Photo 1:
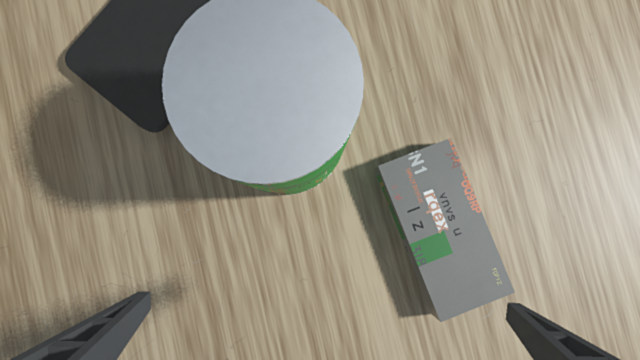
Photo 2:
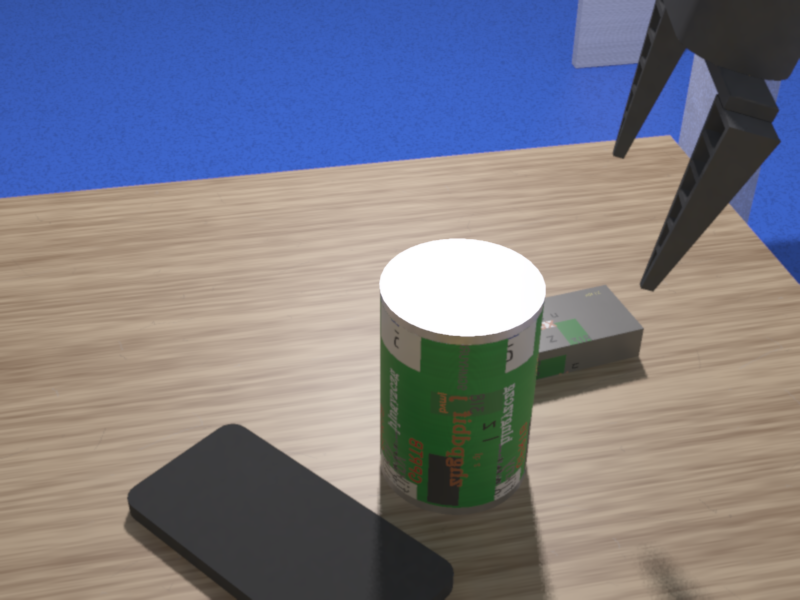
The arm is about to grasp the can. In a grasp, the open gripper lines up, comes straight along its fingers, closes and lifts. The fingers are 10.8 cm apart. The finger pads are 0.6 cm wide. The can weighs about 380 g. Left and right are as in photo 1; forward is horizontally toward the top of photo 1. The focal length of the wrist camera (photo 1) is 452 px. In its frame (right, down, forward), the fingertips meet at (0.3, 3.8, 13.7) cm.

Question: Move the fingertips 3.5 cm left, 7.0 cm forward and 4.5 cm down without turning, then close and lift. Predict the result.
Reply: It's held firmly, and lifts cleanly.
